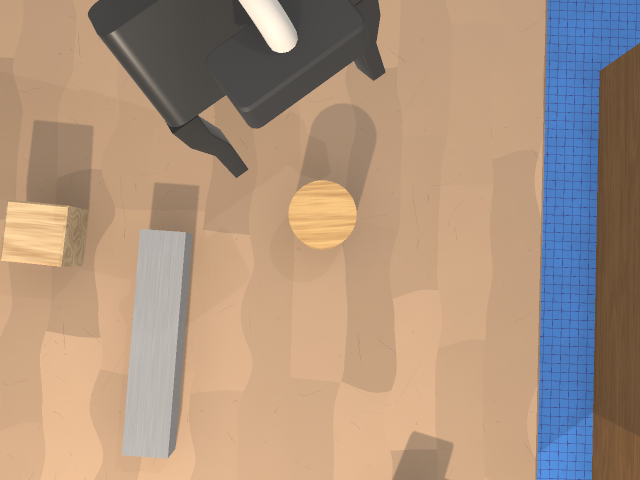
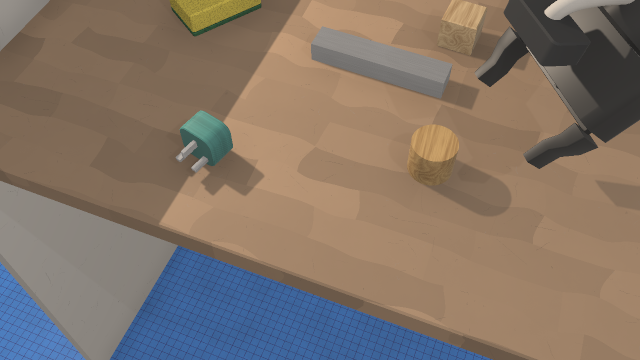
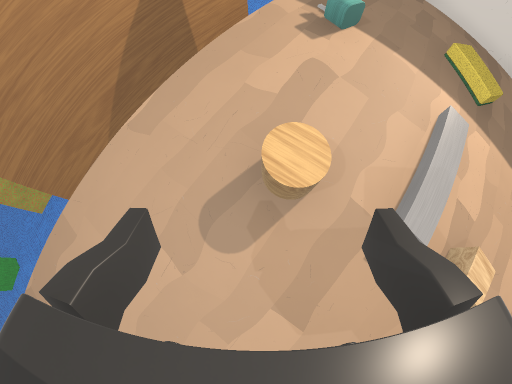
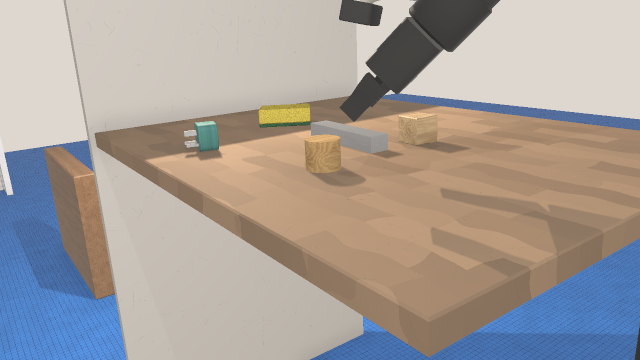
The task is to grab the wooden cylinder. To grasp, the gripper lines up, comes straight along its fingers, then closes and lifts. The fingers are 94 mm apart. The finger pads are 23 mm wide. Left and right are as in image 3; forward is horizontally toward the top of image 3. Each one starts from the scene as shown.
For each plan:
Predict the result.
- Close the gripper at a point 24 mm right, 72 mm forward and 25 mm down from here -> The fingers miss it, and close on air.
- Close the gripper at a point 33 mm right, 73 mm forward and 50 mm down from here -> It's held firmly, and lifts cleanly.
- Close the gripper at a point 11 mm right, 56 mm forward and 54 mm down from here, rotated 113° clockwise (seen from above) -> It's held firmly, and lifts cleanly.
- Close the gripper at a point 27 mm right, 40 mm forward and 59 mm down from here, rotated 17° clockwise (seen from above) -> It's held firmly, and lifts cleanly.
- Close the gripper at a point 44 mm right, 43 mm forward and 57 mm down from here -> It's held firmly, and lifts cleanly.
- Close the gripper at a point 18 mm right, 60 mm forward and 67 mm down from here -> It's held firmly, and lifts cleanly.
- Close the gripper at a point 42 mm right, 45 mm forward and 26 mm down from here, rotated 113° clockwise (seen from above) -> The fingers miss it, and close on air.
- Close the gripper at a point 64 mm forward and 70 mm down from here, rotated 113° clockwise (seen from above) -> A finger catches its edge, and pushes it aside.
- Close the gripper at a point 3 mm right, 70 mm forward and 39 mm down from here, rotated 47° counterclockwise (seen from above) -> It slips out as the fingers close.
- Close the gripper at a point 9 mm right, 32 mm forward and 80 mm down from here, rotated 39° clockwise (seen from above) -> A finger hits the table on the way in.
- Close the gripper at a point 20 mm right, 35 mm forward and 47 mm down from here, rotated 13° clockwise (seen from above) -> It slips out as the fingers close.
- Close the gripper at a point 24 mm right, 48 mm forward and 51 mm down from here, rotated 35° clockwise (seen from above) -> It's held firmly, and lifts cleanly.
